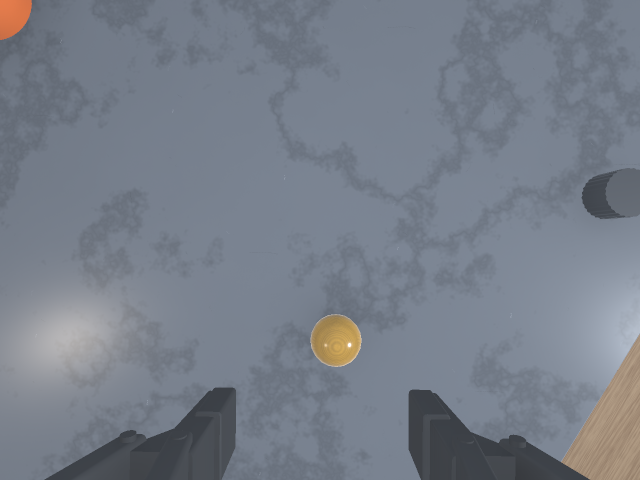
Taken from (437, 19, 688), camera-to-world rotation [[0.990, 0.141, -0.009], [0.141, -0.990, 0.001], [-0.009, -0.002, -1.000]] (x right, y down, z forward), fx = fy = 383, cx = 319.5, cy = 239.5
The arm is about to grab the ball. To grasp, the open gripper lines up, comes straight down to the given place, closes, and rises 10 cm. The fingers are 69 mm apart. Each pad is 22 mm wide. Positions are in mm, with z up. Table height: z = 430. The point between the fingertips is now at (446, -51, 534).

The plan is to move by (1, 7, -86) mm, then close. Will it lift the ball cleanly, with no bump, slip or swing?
Yes.

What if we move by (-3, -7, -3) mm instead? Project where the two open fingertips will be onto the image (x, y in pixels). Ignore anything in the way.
(228, 431) and (397, 433)

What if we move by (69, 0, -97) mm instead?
(374, 364) and (480, 365)

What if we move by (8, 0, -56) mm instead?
(273, 372) and (399, 374)

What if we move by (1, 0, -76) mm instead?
(265, 359) and (381, 360)
